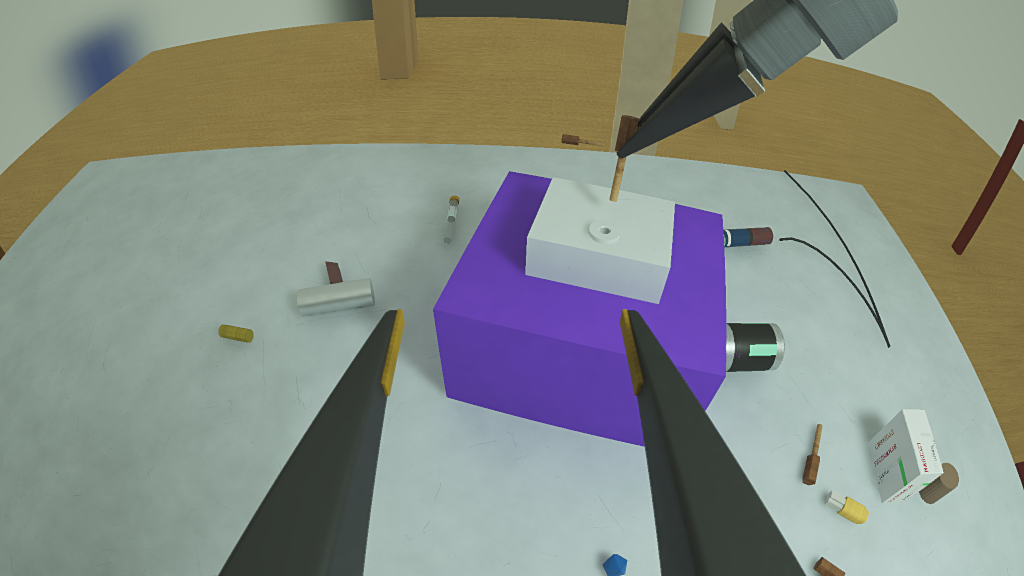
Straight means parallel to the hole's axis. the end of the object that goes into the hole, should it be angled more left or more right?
right
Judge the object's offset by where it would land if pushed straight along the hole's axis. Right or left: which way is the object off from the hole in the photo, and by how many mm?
Right, 2.1 mm
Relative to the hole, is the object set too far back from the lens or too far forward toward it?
Too far back from the lens, 23.4 mm.
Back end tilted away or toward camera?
away
